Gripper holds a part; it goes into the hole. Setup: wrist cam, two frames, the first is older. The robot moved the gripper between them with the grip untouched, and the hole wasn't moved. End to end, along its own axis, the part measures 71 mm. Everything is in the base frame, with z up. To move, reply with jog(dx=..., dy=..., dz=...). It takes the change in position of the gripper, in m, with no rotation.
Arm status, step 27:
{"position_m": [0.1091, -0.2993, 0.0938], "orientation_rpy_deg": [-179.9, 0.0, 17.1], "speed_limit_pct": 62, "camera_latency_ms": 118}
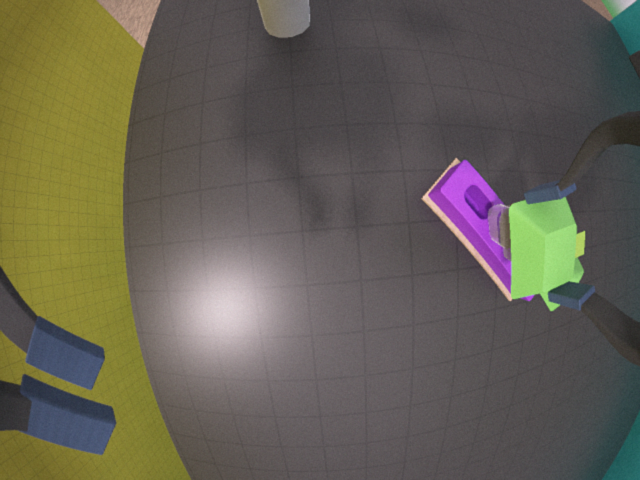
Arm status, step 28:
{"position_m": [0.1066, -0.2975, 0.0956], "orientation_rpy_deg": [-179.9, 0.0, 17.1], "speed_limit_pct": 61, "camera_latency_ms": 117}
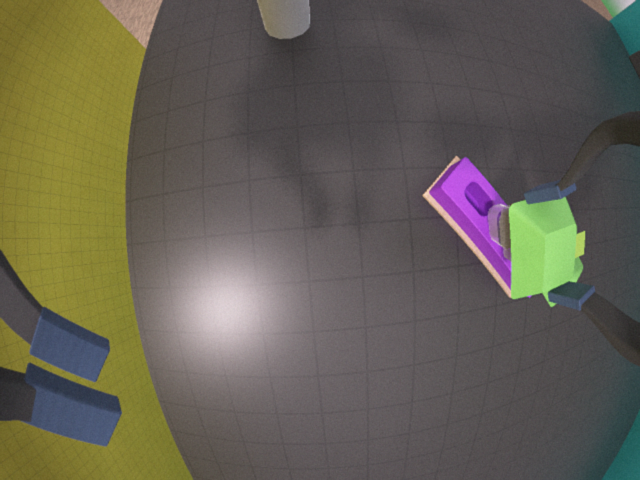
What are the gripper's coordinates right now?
[0.1066, -0.2975, 0.0956]
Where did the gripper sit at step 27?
[0.1091, -0.2993, 0.0938]
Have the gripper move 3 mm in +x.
jog(dx=0.0030, dy=0.0000, dz=0.0000)
